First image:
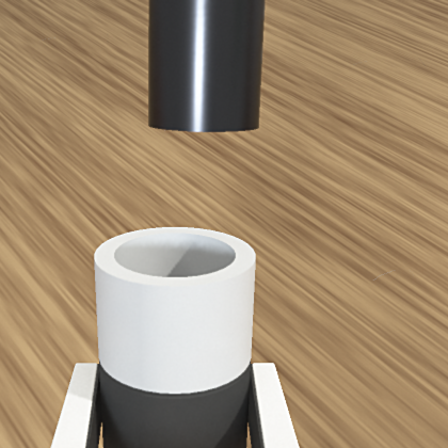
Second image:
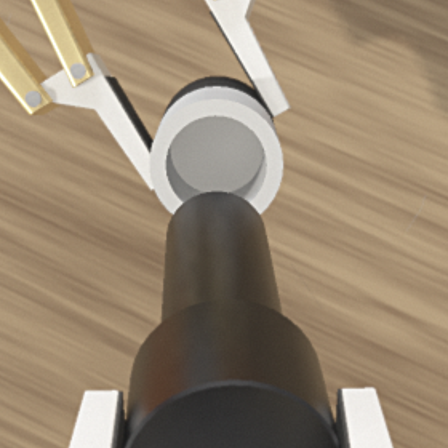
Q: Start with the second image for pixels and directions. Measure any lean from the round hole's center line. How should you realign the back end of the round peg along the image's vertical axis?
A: Tilt it up
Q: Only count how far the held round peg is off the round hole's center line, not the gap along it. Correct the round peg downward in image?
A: No
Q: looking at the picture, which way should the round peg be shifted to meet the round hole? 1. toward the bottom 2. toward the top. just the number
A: 2
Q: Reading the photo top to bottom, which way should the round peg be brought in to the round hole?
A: Toward the top
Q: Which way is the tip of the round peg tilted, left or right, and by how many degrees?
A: Left, 2 degrees
